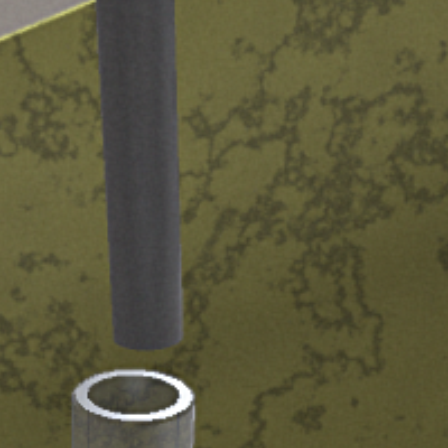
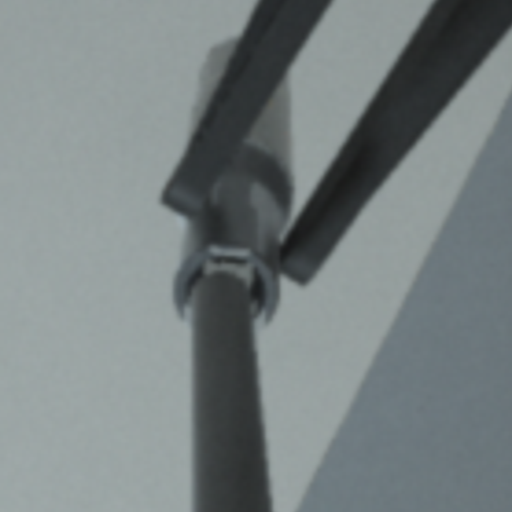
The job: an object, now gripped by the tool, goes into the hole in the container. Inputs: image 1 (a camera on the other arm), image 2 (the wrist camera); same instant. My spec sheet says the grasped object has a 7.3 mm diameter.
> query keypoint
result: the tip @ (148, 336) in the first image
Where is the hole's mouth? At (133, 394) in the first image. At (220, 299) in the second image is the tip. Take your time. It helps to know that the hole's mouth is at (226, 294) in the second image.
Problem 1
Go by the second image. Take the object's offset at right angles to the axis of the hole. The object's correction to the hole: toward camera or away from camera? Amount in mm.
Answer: Away from camera, 1.9 mm.

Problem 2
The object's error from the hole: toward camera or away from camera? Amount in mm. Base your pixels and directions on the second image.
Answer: Toward camera, 1.9 mm.

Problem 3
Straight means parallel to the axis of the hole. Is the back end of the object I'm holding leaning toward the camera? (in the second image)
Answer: No.

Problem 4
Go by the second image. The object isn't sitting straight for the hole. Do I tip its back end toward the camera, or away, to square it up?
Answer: Toward

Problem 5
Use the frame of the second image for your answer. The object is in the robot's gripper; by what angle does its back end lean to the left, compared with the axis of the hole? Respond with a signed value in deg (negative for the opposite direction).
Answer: -3.0

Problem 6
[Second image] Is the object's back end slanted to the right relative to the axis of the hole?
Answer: yes
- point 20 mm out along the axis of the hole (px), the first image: (136, 215)
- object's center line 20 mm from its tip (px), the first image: (140, 146)
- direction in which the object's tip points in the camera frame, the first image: [0.06, 0.93, 0.35]
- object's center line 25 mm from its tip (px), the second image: (225, 385)
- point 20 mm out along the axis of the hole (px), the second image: (221, 352)
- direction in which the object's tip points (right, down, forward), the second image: [-0.02, -0.41, 0.91]
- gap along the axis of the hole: 7.3 mm
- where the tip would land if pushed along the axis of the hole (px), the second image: (222, 279)
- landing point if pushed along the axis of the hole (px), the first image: (146, 399)

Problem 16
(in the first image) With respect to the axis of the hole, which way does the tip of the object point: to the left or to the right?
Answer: right
